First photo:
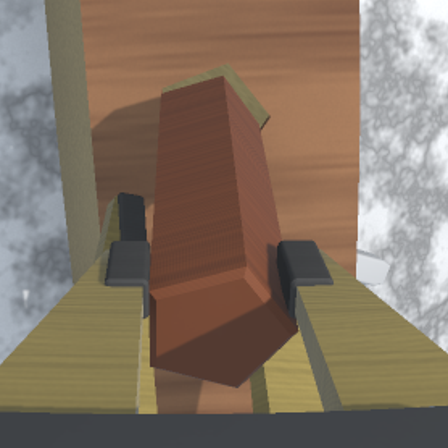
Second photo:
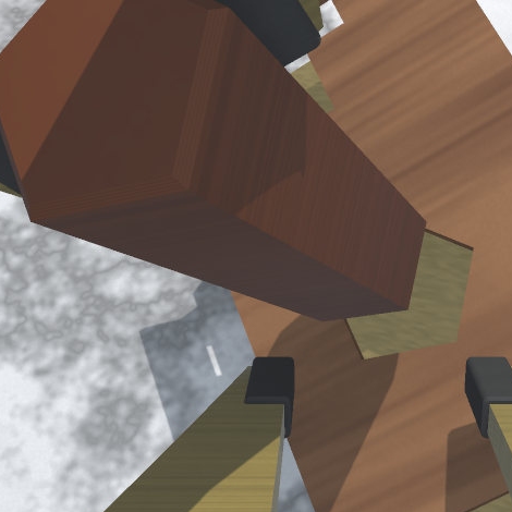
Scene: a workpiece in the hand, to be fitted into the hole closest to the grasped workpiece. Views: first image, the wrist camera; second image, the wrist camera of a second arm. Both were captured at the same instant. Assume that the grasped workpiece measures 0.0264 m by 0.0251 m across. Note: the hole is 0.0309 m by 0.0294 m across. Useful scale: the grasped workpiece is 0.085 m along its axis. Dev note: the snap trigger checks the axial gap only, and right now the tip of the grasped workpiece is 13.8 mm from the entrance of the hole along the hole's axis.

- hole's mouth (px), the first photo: (212, 119)
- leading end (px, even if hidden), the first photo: (204, 121)
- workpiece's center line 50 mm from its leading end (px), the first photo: (210, 224)
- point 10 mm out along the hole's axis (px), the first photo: (214, 128)
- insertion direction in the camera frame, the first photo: [0.00, -0.35, 0.94]
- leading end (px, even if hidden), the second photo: (360, 257)
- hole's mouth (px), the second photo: (400, 288)
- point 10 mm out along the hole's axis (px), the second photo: (385, 270)
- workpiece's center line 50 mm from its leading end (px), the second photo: (251, 185)
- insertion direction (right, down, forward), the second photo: [0.37, 0.28, 0.89]
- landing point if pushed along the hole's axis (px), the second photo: (383, 281)
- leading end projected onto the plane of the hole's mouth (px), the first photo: (202, 109)
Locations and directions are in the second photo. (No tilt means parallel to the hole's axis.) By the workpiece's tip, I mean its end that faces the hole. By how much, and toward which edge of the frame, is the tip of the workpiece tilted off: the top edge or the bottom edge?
10° toward the top edge
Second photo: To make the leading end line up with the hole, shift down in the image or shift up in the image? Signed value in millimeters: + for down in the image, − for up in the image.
1.8
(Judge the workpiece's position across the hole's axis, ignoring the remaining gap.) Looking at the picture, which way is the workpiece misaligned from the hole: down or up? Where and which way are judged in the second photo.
Up
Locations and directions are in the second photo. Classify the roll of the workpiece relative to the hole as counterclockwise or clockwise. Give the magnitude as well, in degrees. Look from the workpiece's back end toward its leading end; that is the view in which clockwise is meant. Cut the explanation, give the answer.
clockwise, 3°
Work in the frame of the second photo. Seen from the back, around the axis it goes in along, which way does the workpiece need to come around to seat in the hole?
Counterclockwise
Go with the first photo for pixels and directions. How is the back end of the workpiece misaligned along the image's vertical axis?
Tilted down
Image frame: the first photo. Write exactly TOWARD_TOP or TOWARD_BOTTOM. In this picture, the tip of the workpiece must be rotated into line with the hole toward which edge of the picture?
TOWARD_BOTTOM
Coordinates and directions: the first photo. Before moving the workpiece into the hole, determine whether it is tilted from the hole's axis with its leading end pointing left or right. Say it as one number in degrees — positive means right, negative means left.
1
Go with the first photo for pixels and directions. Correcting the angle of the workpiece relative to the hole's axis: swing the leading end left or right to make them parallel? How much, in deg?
left, 1°
